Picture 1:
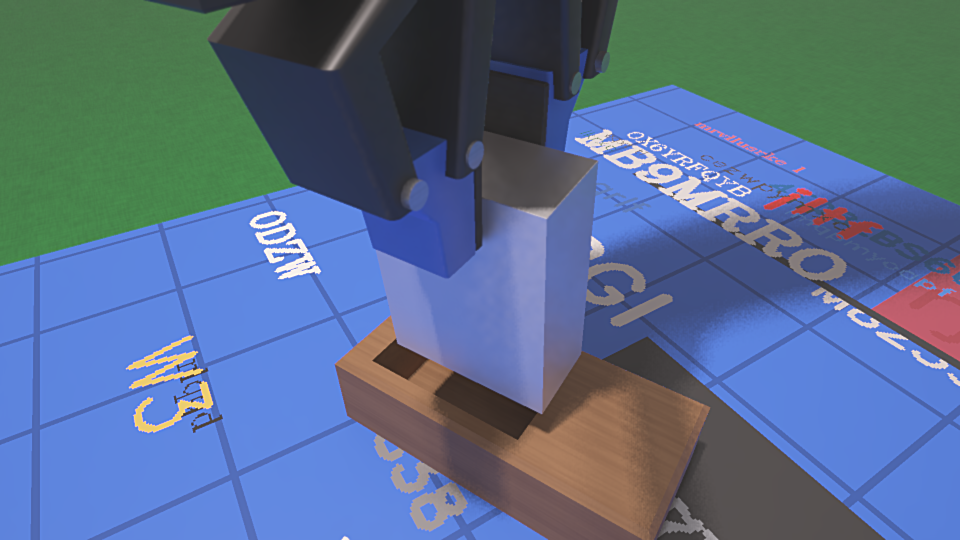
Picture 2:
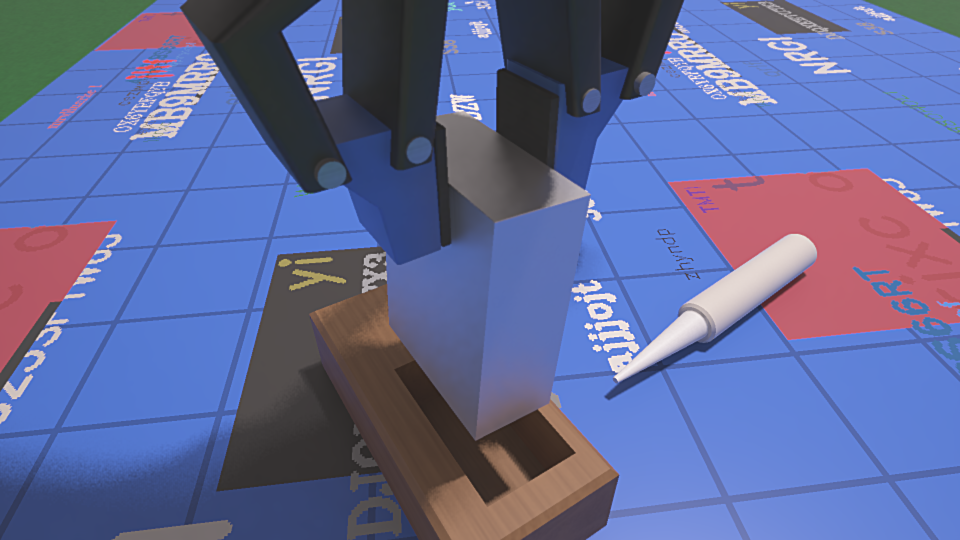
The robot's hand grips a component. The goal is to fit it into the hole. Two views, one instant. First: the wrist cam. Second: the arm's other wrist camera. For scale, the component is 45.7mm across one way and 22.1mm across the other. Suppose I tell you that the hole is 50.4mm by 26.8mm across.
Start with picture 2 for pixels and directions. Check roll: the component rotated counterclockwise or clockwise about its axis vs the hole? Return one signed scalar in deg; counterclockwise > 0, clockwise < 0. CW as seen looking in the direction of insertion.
1
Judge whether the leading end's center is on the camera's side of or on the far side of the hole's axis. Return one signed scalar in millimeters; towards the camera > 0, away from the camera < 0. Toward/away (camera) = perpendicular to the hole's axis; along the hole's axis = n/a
-6.2
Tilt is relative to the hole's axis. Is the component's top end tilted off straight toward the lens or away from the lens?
Away from the lens, 2 degrees.
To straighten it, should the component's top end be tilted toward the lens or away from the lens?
Toward the lens, 2 degrees.
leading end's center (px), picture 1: (487, 348)
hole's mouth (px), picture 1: (467, 367)
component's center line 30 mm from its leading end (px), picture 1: (481, 267)
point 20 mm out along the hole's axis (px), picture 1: (465, 317)
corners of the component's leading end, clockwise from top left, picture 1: (443, 295), (581, 354), (542, 414), (397, 343)
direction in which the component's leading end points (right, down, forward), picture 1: [0.05, 0.75, 0.66]
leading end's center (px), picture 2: (464, 361)
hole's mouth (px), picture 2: (478, 408)
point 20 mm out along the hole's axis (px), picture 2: (477, 357)
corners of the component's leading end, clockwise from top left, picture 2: (389, 325), (455, 301), (549, 403), (475, 441)
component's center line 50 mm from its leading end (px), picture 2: (474, 198)
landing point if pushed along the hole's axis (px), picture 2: (465, 390)
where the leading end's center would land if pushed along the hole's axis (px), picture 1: (487, 377)
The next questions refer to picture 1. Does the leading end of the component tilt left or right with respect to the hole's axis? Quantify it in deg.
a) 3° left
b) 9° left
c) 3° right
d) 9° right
c
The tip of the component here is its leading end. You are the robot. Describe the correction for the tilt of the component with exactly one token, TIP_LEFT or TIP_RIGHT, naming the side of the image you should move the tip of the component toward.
TIP_LEFT
